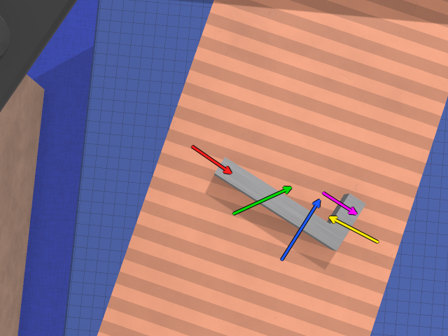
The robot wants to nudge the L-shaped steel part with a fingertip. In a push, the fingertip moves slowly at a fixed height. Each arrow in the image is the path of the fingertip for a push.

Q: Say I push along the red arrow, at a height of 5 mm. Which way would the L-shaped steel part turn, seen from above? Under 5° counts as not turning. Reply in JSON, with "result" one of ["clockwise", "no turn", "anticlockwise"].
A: {"result": "no turn"}
